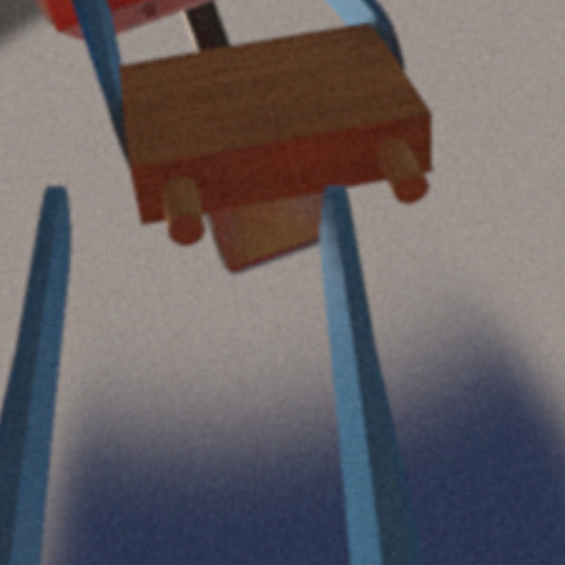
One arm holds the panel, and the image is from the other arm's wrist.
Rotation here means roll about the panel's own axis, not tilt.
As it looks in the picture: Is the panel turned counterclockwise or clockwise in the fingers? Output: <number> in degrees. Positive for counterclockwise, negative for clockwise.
-10
